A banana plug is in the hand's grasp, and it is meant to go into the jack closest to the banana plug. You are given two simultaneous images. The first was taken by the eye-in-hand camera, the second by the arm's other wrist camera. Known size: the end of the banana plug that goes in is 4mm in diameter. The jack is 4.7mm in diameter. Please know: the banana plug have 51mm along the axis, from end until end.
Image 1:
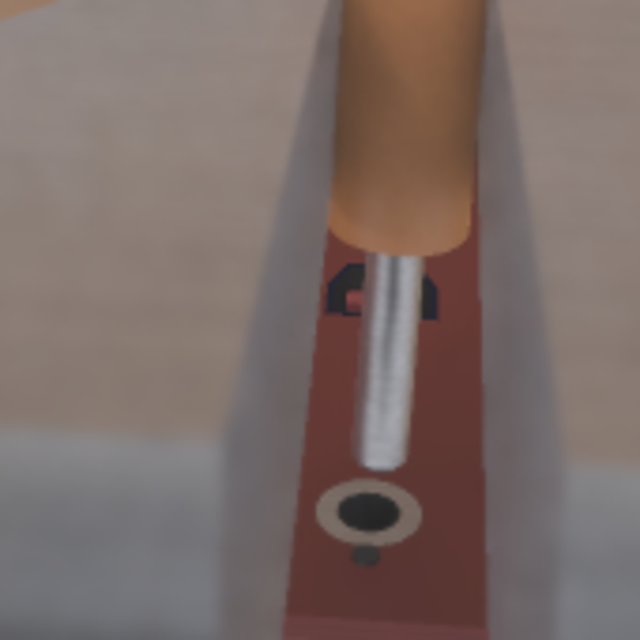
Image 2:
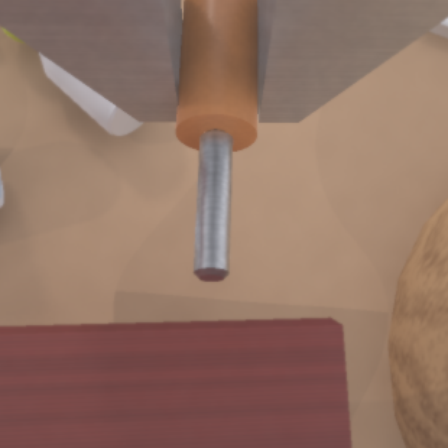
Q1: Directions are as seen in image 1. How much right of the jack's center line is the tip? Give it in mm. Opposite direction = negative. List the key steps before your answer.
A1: Tip at (378, 460), jack at (368, 512)
Gap along the axis ≈ 6.5 mm
Pushed straight in, it lands at (375, 542)
Its miss has a component of 7.8 px right
Scale that way ≈ 13.86 px/mm
Offset = 7.8 / 13.86 = 0.6 mm
So: +0.6
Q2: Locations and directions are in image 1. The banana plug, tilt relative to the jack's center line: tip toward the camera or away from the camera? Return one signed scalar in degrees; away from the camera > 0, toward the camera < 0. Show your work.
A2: If it were straight, the banana plug would be seen about 56° from end-on
It's seen about 58° from end-on
Its back end leans 58 - 56 = 2° away from the camera, so its tip points toward the camera
So: -2
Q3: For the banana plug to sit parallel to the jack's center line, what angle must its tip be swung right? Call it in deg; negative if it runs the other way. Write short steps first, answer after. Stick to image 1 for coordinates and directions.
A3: Tip at (378, 460)
30 mm back along its center line: (411, 57)
If it were straight, that would be at (395, 60)
The difference has a component of 15.3 px right
At about 14.86 px/mm, that's 15.3 / 14.86 = 1.0 mm
Its back end leans asin(1.0 / 30) = 2° that way, so its tip points left
So: +2
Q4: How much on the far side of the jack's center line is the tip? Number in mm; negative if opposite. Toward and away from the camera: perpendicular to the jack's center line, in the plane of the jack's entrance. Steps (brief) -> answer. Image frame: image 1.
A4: Image 1: tip at (378, 460), jack at (368, 512)
Image 2: tip at (211, 278), jack at (206, 343)
Let g be the gap along the axis, d the offset away from image 1's camera, and s the offset to the right in image 1
s ≈ 0.6 mm
In image 1 it looks 3.4 mm out along the axis: 0.82 g + 0.57 d = 3.4
In image 2 it looks 7.0 mm out along the axis: 0.98 g - 0.19 d = 7.0
Solving: g = 6.5 mm, d = -3.4 mm
So: -3.4
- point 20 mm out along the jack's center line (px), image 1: (379, 261)
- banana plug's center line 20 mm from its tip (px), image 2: (217, 120)
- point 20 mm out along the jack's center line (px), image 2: (206, 178)
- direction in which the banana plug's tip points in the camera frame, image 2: [0.02, 0.91, -0.42]
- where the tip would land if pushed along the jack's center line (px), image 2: (211, 337)
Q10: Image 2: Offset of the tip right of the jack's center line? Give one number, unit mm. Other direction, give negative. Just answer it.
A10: +0.5
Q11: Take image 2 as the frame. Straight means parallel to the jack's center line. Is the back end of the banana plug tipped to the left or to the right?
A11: right
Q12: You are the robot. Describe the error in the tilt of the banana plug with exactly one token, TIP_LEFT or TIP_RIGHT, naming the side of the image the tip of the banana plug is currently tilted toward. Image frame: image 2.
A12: TIP_LEFT
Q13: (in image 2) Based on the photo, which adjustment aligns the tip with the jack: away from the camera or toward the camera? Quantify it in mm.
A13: away, 3.4 mm
